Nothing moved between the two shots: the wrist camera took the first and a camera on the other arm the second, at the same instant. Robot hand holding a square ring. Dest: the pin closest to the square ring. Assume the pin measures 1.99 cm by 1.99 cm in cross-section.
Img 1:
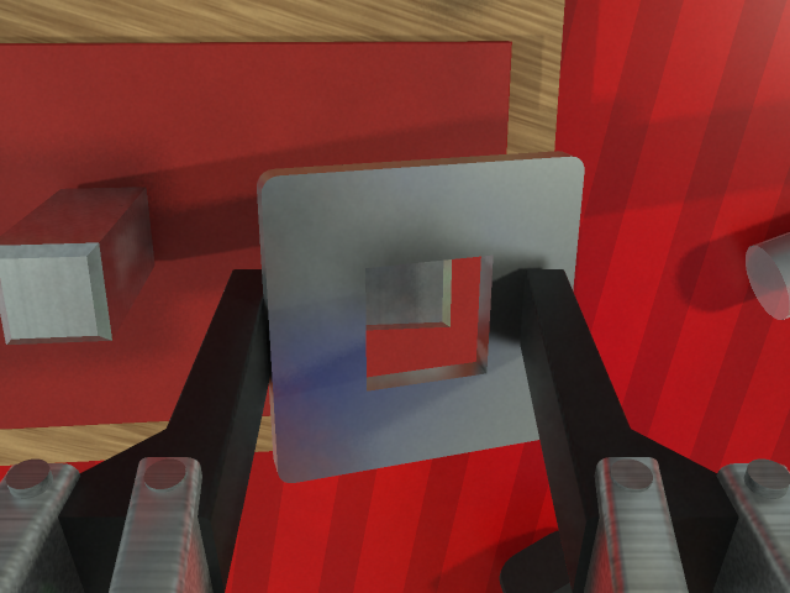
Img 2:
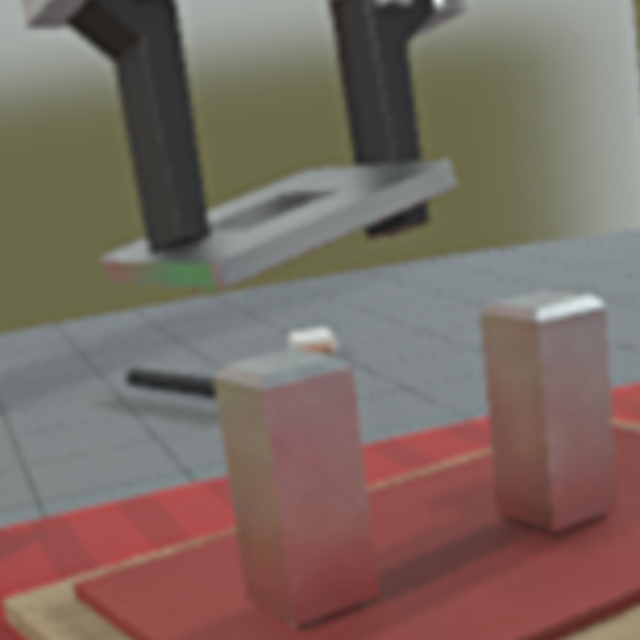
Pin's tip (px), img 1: [402, 285]
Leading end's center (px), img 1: [419, 312]
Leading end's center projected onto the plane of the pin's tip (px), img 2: [291, 363]
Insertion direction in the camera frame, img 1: [-0.11, -0.35, 0.93]
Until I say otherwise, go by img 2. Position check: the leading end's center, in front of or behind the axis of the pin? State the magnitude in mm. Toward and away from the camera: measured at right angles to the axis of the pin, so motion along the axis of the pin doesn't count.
In front, 3.6 mm
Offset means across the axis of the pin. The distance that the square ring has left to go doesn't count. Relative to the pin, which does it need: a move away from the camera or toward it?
away
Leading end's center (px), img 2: [274, 233]
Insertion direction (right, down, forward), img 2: [0.12, 0.95, 0.30]
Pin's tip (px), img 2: [280, 361]
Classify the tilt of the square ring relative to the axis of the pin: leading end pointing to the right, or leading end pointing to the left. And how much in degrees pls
Right, 11.0 degrees
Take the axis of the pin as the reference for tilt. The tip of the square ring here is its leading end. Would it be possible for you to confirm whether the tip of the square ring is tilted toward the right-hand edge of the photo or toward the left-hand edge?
It is tilted toward the right-hand edge.
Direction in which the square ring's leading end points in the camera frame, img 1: [-0.31, -0.36, 0.88]
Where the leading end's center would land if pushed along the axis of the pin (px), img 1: [403, 265]
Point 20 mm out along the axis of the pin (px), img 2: [267, 259]
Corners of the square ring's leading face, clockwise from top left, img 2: [104, 281], [314, 190], [461, 184], [222, 291]
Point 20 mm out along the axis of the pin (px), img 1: [415, 324]
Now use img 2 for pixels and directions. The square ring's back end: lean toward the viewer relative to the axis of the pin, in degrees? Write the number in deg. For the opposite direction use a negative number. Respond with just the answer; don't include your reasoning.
4.3
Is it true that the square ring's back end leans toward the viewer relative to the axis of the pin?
Yes
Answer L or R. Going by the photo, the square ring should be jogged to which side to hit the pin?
L
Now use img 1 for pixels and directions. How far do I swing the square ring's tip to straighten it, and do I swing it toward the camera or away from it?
5.2°, away from the camera
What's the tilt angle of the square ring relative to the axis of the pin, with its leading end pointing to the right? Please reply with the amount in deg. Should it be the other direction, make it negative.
-10.6
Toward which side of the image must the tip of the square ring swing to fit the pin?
Right
